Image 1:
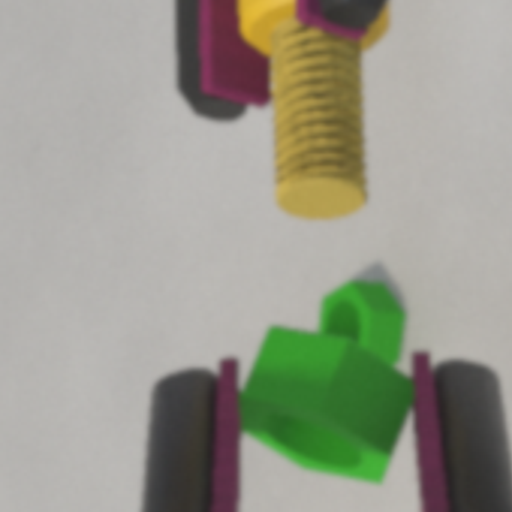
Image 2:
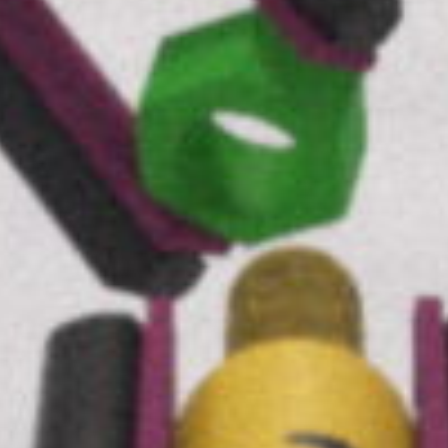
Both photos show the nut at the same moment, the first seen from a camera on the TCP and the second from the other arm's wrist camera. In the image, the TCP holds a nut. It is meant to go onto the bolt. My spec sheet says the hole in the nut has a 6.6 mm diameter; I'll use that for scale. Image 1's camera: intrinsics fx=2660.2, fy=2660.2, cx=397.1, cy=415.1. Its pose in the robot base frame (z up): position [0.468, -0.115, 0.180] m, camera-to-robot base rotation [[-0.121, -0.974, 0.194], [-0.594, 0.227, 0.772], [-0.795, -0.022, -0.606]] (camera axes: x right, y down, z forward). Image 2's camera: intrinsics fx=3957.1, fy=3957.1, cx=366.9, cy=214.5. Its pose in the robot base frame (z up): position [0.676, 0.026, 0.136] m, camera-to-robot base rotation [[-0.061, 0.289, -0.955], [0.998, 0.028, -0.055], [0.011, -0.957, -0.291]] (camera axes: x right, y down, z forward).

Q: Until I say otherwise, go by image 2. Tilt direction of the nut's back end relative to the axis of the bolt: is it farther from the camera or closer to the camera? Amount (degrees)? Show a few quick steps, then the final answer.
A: Leading end at [240, 168]
10 mm back along its center line: [288, 23]
If it were straight, that would be at [242, 78]
The difference has a component of 62.1 px closer to the camera
At about 19.21 px/mm, that's 62.1 / 19.21 = 3.2 mm
Its back end leans asin(3.2 / 10) = 19° that way, so its leading end points farther from the camera
Final answer: 19° closer
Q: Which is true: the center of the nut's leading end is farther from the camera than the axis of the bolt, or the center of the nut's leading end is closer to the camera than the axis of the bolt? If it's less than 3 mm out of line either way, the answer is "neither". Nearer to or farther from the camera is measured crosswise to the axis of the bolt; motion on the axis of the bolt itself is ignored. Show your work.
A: Image 2: leading end at [240, 168], bolt at [294, 302]
Image 1: leading end at [341, 367], bolt at [321, 201]
Let g be the gap along the axis, d the offset away from image 2's camera, and s the offset to the right in image 2
s ≈ -2.4 mm
In image 2 it looks 6.2 mm out along the axis: 0.46 g - 0.89 d - 0.01 s = 6.2
In image 1 it looks 10.0 mm out along the axis: 0.91 g + 0.24 d + 0.35 s = 10.0
Solving: g = 12.1 mm, d = -0.7 mm
Final answer: neither
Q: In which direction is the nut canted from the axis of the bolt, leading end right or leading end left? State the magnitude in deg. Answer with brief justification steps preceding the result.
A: Leading end at [240, 168]
10 mm back along its center line: [288, 23]
If it were straight, that would be at [242, 78]
The difference has a component of 46.0 px right
At about 20.96 px/mm, that's 46.0 / 20.96 = 2.2 mm
Its back end leans asin(2.2 / 10) = 13° that way, so its leading end points left
Final answer: 13° left
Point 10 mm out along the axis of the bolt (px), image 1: [326, 349]
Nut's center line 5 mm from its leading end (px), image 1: [311, 440]
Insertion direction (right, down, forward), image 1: [-0.04, -0.94, 0.35]
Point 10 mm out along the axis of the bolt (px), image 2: [293, 201]
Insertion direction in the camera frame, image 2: [0.02, 0.44, -0.90]
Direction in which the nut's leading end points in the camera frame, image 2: [-0.21, 0.69, -0.69]
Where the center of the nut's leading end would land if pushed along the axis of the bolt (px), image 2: [237, 289]
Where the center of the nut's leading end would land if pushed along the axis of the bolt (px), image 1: [335, 185]
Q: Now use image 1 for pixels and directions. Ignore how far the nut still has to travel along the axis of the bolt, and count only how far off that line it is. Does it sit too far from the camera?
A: No.
